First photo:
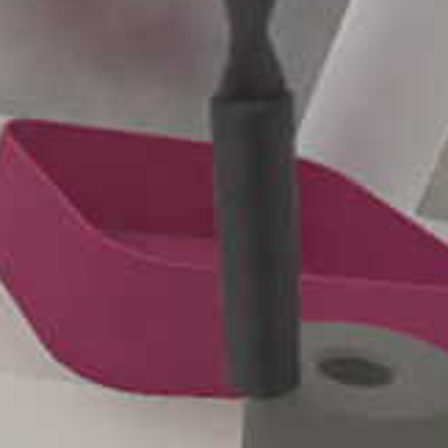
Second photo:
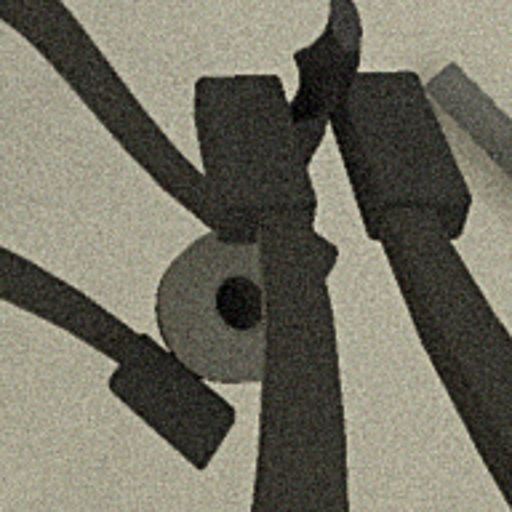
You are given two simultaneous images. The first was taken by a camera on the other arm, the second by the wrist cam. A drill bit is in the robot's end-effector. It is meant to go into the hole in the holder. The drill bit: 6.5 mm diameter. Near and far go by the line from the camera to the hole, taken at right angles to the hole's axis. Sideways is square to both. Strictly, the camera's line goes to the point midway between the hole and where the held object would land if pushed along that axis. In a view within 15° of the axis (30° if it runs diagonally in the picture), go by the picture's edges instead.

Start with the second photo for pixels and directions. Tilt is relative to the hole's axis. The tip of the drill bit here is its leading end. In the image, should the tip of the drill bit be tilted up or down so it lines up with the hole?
up

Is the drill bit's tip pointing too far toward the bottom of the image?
Yes

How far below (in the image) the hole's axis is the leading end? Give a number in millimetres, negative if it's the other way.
-10.4

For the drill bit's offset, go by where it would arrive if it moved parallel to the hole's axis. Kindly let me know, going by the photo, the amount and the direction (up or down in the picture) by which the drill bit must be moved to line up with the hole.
Down, 10.4 mm

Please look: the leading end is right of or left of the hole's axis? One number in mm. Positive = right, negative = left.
+2.5

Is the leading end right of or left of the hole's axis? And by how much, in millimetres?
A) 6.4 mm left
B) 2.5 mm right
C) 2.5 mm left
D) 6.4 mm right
B
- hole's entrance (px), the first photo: (355, 365)
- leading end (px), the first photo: (262, 383)
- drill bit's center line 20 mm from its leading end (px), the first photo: (254, 178)
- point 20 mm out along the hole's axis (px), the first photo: (377, 158)
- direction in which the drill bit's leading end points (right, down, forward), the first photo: [0.15, 0.91, 0.40]
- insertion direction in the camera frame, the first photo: [0.02, 0.95, 0.30]
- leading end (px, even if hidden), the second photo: (251, 219)
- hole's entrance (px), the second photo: (241, 302)
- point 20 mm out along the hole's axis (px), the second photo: (267, 291)
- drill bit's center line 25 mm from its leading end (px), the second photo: (281, 156)
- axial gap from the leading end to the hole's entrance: 0.7 mm
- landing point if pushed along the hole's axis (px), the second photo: (250, 220)
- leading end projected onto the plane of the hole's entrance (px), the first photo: (262, 390)
